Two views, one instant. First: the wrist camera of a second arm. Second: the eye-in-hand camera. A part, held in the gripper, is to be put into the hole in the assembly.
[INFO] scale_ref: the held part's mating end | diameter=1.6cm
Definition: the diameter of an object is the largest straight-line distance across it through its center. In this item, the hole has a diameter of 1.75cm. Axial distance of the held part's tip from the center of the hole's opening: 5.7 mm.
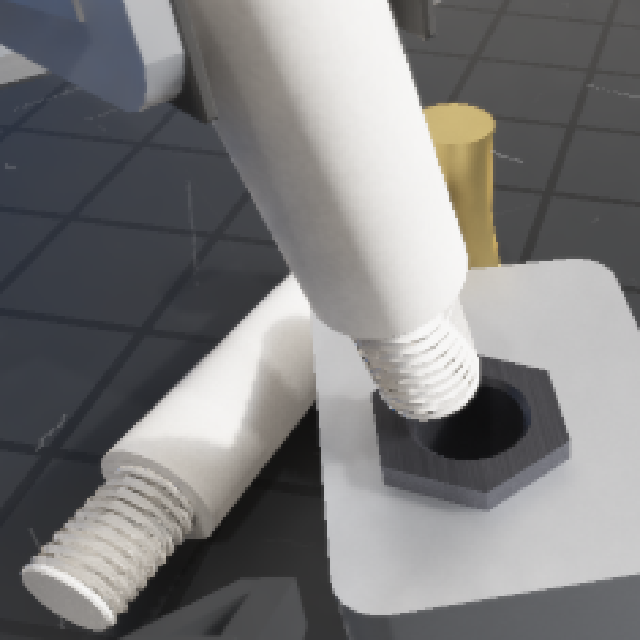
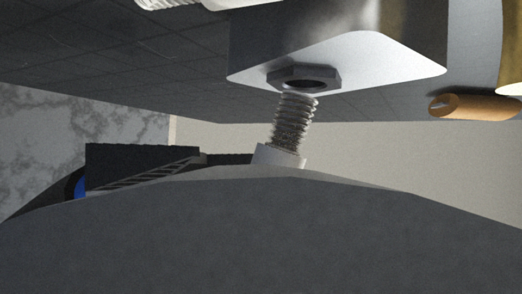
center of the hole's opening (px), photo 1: (469, 415)
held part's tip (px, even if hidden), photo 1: (430, 379)
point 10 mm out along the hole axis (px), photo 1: (465, 365)
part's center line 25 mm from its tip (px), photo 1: (382, 264)
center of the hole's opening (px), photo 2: (304, 85)
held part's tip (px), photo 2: (300, 95)
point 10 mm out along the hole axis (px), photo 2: (303, 108)
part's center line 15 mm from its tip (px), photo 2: (288, 130)
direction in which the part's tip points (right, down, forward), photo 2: [0.32, -0.95, -0.02]
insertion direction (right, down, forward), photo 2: [0.05, -1.00, 0.03]
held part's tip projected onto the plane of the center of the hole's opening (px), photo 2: (301, 82)
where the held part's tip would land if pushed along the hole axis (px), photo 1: (434, 407)
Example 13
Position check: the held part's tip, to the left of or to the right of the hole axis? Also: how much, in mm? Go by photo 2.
1 mm left
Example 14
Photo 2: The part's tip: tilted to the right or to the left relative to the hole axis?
right
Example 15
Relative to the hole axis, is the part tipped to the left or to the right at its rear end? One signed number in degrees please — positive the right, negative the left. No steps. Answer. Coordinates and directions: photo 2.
-16
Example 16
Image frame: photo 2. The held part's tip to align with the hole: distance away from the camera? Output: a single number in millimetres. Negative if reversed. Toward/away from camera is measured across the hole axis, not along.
6
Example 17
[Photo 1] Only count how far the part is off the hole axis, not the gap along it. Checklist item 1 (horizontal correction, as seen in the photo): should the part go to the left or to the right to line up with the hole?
Right
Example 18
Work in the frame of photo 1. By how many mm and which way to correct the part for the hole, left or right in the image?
5 mm right
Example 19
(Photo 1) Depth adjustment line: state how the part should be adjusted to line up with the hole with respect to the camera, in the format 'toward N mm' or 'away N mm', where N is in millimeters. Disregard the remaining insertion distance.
toward 3 mm
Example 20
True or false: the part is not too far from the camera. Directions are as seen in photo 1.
False
